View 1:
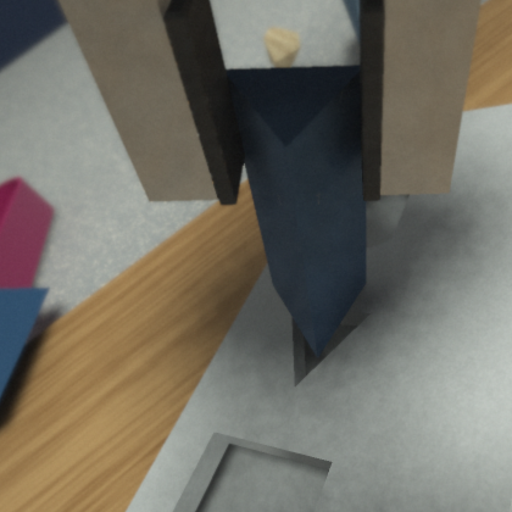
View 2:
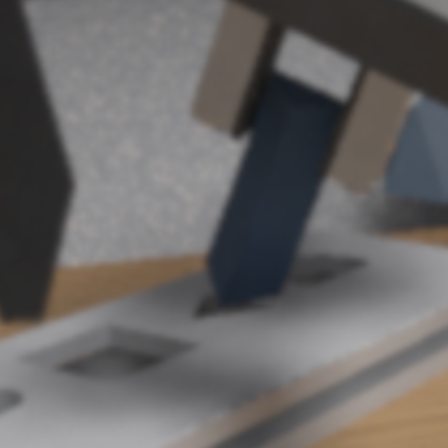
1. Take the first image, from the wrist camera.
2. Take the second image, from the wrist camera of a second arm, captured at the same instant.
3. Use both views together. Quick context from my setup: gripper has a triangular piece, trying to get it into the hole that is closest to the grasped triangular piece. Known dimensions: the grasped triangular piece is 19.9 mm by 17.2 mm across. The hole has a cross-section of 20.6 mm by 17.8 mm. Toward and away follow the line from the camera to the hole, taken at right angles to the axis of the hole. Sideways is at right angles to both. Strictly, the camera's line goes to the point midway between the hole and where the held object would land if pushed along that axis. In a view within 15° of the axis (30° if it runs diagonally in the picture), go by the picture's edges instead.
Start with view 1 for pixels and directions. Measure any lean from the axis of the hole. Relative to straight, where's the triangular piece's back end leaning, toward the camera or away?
It's leaning toward the camera.
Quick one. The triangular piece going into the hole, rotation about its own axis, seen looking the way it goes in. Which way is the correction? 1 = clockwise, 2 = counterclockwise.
1
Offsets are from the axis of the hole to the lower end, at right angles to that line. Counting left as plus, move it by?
3.6 mm
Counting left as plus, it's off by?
-3.6 mm
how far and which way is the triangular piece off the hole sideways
3.6 mm right
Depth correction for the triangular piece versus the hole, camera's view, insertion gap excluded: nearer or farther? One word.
nearer
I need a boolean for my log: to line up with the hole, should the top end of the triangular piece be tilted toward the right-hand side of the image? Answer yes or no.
no
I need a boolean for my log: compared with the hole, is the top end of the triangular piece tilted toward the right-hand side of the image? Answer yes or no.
yes
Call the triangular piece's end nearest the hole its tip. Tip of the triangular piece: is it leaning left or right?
Left.
